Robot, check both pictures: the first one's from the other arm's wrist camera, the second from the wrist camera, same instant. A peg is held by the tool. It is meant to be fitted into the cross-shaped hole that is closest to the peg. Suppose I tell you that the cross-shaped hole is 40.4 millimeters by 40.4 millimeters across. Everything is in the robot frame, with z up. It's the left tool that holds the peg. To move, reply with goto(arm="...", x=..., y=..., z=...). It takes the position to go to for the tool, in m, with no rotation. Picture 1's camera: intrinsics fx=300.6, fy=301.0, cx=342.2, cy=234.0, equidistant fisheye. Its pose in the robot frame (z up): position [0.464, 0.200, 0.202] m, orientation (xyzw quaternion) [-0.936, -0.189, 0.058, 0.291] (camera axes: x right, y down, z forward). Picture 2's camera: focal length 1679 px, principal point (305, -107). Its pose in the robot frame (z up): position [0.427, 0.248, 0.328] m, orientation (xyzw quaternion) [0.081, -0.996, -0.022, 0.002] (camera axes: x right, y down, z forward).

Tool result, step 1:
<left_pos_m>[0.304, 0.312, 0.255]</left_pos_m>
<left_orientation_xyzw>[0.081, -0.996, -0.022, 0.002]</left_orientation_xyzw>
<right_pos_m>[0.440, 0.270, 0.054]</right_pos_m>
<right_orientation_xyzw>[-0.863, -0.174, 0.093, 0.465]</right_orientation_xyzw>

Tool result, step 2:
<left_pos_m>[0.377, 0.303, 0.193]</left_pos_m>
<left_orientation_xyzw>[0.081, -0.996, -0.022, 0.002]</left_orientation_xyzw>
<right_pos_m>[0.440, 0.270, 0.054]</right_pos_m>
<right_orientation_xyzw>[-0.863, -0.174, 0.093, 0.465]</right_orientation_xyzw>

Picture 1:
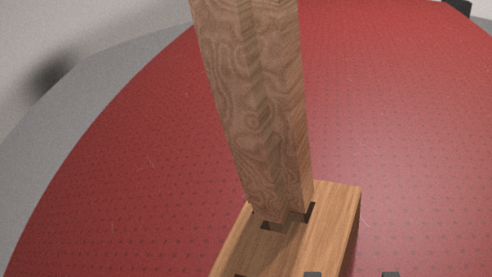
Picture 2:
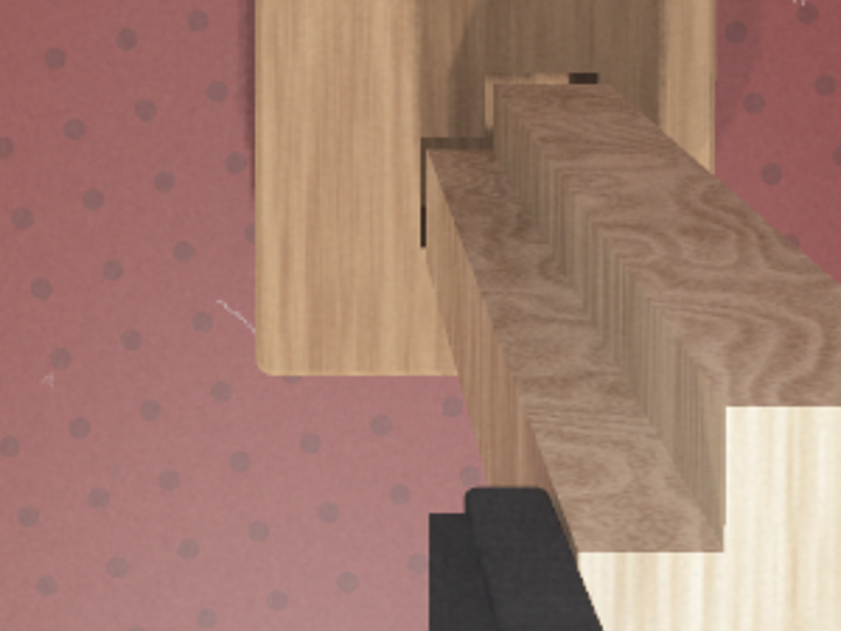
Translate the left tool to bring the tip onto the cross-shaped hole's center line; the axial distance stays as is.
goto(arm="left", x=0.377, y=0.303, z=0.193)
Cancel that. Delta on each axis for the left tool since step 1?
[0.073, -0.009, -0.062]
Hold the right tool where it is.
goto(arm="right", x=0.440, y=0.270, z=0.054)
